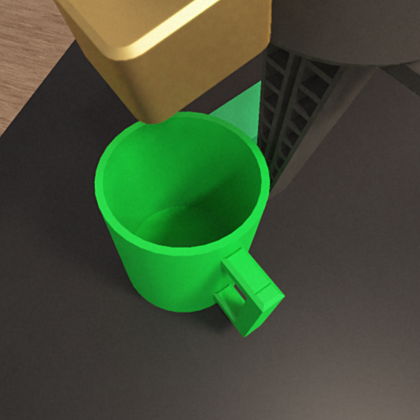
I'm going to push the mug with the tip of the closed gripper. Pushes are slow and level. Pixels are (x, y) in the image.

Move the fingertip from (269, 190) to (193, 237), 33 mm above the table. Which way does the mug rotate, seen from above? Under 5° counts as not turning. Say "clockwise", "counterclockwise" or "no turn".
no turn
